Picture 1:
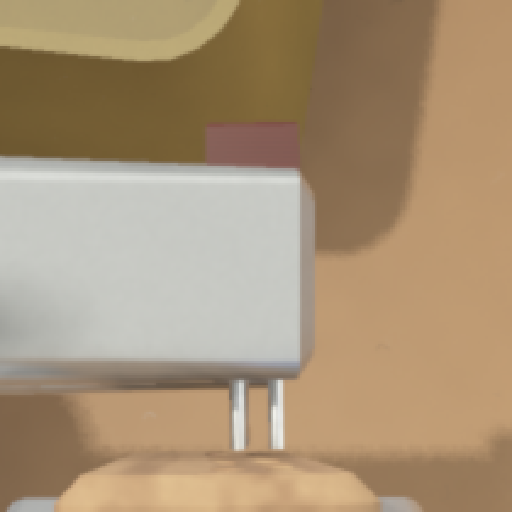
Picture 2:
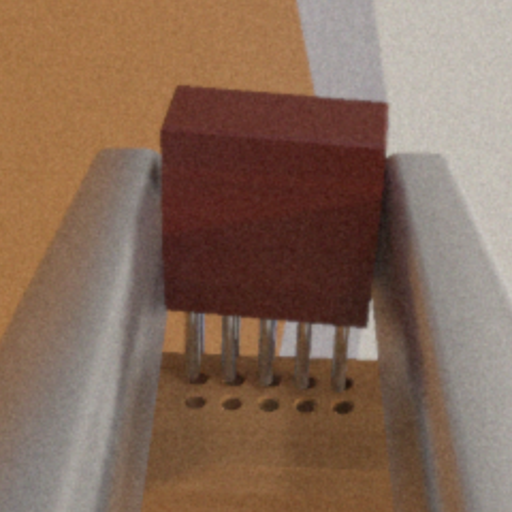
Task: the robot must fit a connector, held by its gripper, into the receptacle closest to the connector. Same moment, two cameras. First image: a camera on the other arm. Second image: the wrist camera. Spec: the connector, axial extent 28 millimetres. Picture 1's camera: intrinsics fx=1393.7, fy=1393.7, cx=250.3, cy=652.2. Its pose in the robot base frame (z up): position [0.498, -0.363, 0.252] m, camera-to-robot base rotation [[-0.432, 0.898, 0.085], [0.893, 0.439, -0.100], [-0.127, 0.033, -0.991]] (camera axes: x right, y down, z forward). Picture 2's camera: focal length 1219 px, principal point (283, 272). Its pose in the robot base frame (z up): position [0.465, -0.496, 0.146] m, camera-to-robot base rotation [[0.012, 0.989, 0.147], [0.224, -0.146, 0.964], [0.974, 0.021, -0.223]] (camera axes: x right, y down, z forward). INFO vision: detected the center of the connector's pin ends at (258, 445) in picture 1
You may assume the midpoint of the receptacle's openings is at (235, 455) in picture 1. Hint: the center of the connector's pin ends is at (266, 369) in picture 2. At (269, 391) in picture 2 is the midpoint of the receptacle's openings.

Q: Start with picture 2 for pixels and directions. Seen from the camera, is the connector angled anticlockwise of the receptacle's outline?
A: No
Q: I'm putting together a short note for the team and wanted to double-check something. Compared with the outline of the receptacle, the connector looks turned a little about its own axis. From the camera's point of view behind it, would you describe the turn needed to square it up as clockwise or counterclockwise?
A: Counterclockwise
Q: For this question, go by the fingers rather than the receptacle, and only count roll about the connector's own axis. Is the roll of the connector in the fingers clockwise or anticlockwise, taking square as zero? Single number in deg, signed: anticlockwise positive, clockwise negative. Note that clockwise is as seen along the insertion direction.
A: -5
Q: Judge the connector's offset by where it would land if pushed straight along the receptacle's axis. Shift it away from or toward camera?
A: Toward
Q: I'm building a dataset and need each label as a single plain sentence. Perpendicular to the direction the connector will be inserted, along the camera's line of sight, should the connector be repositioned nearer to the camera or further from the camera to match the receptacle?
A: It should be repositioned nearer to the camera.
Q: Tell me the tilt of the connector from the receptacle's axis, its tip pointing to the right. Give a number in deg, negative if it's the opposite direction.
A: -1
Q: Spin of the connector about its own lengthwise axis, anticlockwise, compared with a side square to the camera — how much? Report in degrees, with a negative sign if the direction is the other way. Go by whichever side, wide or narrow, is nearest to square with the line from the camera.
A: -4
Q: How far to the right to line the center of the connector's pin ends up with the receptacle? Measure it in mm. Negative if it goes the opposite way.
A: 0
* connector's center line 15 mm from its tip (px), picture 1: (256, 284)
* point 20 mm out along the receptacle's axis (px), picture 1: (233, 238)
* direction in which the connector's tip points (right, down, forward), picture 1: [0.02, 0.98, 0.19]
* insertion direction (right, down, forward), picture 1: [0.01, 0.99, 0.16]
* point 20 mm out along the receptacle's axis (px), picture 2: (272, 214)
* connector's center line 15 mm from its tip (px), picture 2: (272, 240)
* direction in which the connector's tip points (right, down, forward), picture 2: [-0.04, 0.82, 0.58]
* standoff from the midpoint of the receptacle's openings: 1 mm
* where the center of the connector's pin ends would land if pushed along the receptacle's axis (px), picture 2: (266, 376)
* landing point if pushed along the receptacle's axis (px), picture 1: (258, 454)
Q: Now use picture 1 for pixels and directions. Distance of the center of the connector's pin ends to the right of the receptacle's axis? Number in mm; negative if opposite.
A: 2
